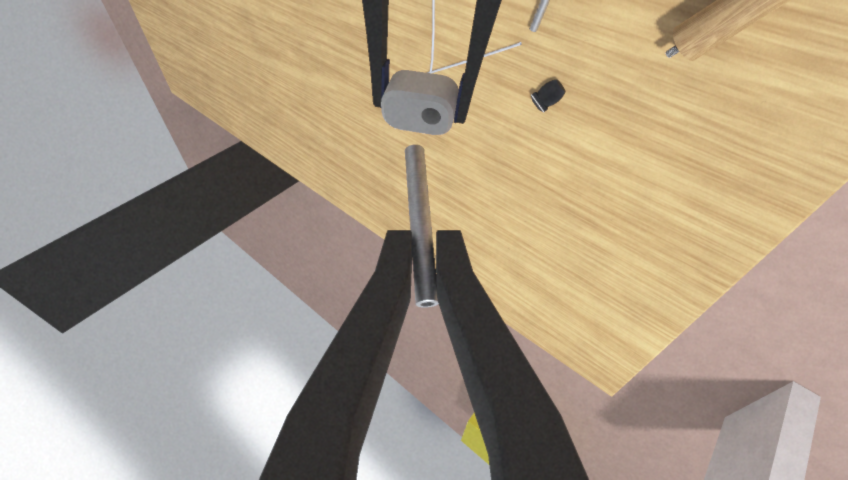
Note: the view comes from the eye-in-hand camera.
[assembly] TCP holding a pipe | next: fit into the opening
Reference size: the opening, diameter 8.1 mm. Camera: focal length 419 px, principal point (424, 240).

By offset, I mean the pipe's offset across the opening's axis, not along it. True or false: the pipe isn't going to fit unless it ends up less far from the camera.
True
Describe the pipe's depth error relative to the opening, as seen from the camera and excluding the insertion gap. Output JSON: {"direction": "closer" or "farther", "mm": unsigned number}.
{"direction": "farther", "mm": 0.8}
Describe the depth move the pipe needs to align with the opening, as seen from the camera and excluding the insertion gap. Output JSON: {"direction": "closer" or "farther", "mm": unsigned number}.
{"direction": "closer", "mm": 0.8}
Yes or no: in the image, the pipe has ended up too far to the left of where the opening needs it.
Yes
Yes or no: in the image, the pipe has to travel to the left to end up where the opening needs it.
No
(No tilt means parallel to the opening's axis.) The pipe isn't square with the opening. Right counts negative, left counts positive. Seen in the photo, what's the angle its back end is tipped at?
-19°
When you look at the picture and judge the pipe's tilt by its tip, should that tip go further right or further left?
The tip should go further right.
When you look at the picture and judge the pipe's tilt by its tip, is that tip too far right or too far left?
The tip is too far left.
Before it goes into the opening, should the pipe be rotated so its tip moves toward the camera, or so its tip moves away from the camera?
It should be rotated so its tip moves away from the camera.
